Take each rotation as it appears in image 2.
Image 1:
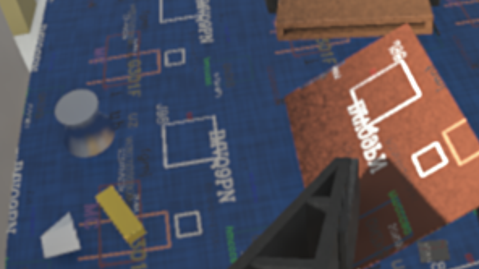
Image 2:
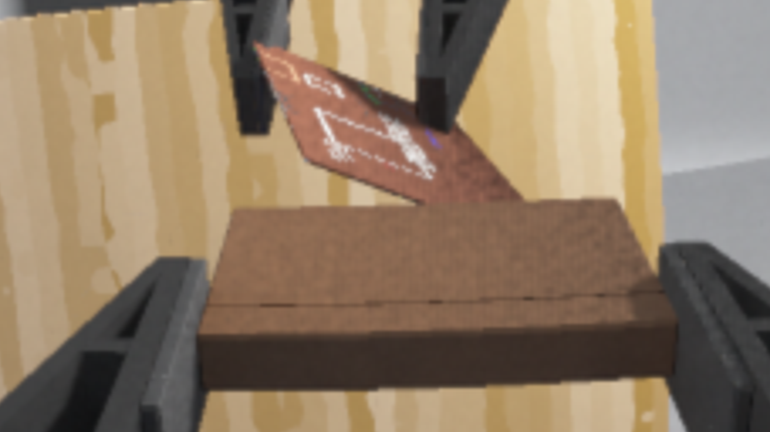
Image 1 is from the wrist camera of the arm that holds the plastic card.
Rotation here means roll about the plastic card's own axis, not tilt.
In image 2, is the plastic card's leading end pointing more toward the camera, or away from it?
Toward
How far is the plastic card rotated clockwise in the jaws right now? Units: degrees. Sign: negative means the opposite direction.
27
